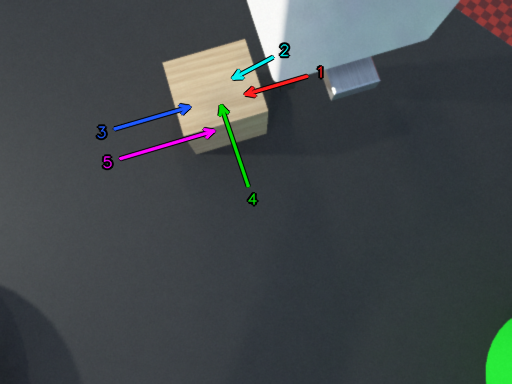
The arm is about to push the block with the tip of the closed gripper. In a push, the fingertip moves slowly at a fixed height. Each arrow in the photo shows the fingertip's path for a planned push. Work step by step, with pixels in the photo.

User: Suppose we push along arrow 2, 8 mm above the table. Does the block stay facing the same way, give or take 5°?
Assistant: Center of mass: [218, 100]
Path: [272, 57] to [233, 78]
Looking along the push, its line passes 13 mm right of the center of mass.
Pushing on the right turns it counterclockwise.
Answer: No
